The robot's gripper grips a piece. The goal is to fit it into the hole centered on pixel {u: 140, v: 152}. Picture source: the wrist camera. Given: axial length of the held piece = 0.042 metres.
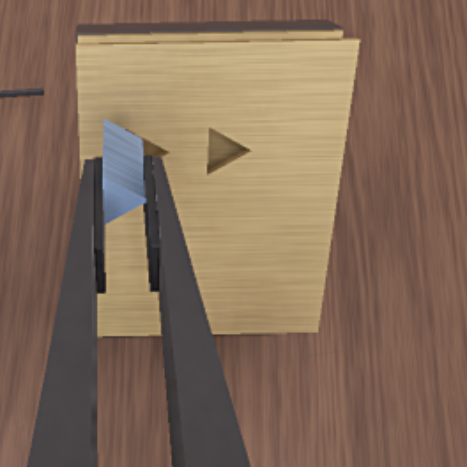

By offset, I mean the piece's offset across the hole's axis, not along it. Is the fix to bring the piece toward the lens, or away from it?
Away from the lens, 8 mm.
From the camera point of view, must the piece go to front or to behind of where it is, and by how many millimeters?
To behind, 8 mm
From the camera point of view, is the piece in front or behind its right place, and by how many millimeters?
In front, 8 mm
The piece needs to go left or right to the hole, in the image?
Right
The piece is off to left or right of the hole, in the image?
Left
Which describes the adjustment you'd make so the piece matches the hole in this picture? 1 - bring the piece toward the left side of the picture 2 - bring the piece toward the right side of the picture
2
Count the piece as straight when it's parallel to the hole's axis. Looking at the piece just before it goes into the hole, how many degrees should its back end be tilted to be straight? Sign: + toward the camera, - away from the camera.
+3°
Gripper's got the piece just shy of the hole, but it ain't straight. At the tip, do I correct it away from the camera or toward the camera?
Away
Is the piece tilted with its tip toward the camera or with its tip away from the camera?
It's tilted 3° with its tip toward the camera.
